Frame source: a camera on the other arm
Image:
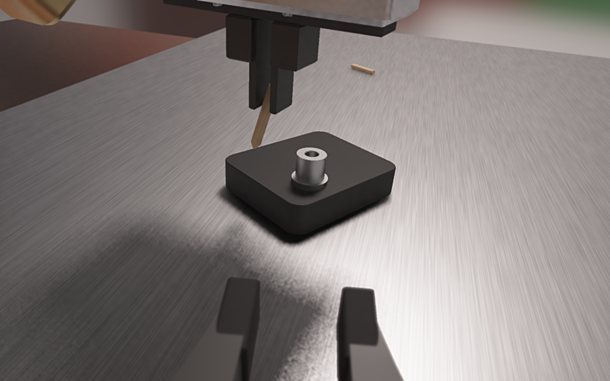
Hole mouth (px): [311, 153]
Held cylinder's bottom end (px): [254, 147]
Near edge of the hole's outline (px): [312, 156]
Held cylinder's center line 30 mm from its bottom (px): [269, 100]
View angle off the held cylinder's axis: 58°
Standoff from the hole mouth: 1.1 mm
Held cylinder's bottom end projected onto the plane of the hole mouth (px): [254, 149]
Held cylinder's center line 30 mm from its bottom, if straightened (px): [255, 94]
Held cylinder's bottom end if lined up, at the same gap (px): [311, 152]
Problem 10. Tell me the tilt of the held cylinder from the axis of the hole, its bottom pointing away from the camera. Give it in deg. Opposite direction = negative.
8
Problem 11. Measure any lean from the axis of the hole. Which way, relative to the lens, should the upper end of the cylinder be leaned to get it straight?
Away from the lens
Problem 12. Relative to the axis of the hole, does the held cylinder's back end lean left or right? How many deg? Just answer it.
Right, 15°
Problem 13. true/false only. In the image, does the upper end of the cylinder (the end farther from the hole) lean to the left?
false
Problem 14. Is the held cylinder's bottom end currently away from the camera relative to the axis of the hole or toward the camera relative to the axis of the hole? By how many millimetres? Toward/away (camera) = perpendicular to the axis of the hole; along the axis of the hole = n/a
Away, 1.4 mm
